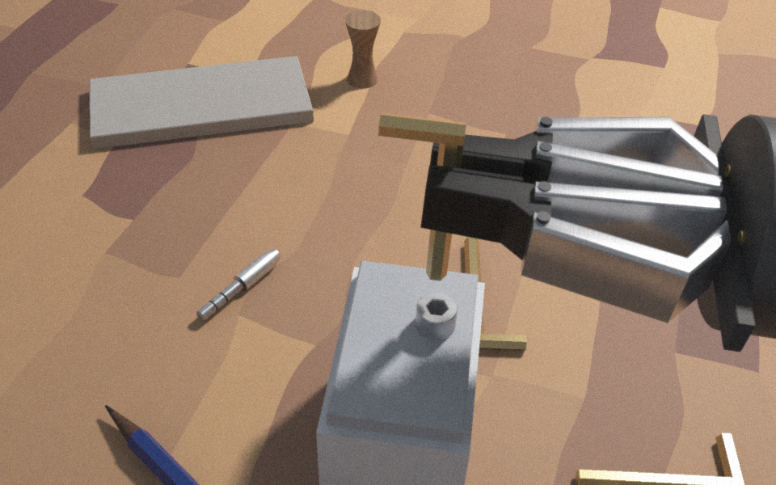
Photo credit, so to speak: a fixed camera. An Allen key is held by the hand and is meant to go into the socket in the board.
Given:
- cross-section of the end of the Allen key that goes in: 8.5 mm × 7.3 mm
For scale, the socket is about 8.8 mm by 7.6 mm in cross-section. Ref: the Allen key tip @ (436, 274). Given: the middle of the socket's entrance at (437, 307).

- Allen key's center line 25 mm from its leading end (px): (441, 230)
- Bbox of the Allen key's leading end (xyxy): [427, 268, 444, 280]
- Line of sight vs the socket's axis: 40°
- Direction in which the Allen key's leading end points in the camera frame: [-0.04, 0.70, 0.71]
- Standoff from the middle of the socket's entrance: 11.6 mm
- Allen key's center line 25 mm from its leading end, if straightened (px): (440, 230)
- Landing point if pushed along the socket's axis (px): (434, 293)
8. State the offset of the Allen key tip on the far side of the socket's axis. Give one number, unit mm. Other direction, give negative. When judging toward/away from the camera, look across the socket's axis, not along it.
7.1
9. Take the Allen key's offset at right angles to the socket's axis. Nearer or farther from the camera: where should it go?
nearer
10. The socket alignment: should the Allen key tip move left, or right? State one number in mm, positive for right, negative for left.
1.7
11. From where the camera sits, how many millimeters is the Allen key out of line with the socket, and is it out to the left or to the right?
1.7 mm, to the left
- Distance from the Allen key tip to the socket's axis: 7.3 mm
